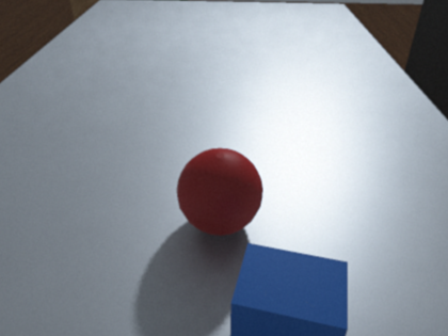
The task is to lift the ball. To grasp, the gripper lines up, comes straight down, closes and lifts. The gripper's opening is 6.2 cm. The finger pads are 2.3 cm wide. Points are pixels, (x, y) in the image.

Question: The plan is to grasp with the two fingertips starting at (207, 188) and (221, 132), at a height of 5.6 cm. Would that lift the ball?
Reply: No.
